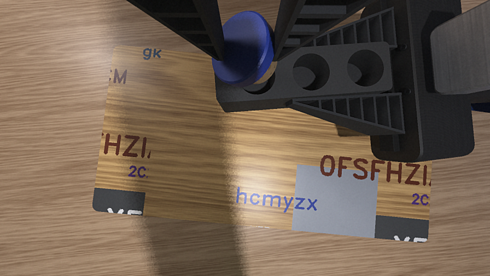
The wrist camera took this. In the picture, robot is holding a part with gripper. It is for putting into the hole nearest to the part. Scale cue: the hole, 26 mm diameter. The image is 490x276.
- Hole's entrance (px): [256, 75]
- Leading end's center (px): [259, 64]
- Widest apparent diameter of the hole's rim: 38 px
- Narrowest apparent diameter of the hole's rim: 37 px
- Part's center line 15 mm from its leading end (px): [245, 54]
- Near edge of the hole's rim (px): [252, 94]
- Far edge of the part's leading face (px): [262, 43]
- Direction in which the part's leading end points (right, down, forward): [0.56, 0.03, 0.83]
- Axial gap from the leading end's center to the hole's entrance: 15 mm
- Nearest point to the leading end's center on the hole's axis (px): [258, 67]
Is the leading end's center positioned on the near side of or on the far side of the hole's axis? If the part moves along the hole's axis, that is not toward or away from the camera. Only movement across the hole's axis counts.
Far side
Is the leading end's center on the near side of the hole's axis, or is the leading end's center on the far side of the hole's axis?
Far side
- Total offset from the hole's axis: 2 mm
